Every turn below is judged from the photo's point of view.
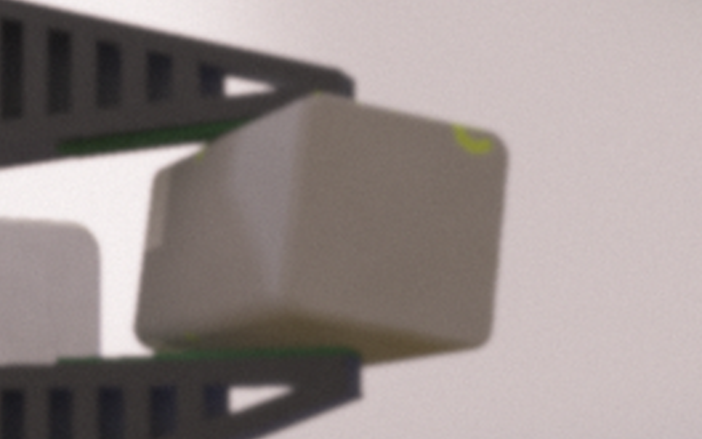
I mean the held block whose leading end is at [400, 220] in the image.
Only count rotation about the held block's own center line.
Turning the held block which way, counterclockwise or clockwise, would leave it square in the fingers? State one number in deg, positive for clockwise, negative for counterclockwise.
-9

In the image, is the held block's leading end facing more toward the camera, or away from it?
Toward
